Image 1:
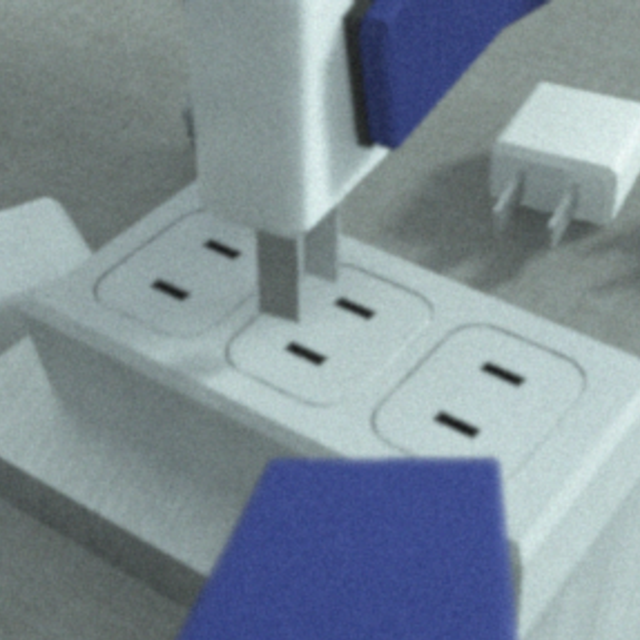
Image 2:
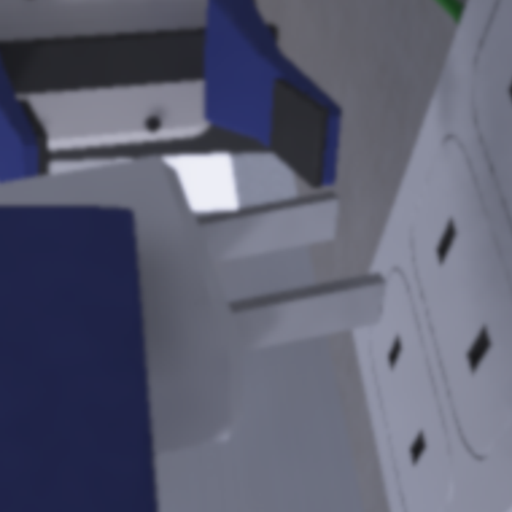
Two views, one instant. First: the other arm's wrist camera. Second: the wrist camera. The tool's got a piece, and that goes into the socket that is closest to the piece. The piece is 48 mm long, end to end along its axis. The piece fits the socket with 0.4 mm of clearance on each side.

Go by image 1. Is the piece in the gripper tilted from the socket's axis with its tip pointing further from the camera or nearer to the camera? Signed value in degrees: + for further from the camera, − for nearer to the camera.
-7

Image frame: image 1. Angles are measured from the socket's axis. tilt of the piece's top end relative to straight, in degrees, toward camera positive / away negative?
-7°

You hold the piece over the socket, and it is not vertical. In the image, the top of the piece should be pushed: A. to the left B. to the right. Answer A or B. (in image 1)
A

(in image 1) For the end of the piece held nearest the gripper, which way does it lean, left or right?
right

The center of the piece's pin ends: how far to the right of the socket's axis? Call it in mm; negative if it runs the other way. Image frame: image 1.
-4

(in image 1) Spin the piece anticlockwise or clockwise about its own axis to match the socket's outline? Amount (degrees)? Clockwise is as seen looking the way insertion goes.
13° clockwise

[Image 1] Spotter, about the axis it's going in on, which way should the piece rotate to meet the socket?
Clockwise

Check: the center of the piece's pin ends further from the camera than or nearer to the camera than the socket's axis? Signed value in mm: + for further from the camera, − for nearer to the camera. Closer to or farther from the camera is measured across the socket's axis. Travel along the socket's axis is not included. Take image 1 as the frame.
-3

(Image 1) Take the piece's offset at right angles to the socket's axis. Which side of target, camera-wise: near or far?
Near.
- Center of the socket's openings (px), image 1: (330, 330)
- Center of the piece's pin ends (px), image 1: (301, 296)
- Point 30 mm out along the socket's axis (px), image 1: (309, 160)
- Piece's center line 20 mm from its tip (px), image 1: (299, 167)
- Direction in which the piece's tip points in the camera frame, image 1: [-0.10, 0.72, 0.68]
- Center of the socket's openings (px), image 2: (461, 293)
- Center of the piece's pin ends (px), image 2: (358, 253)
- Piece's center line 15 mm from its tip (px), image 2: (225, 280)
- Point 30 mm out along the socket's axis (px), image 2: (177, 305)
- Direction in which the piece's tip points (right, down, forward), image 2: [0.98, -0.17, 0.10]
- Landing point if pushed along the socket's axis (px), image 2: (450, 250)
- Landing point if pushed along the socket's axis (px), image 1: (308, 347)
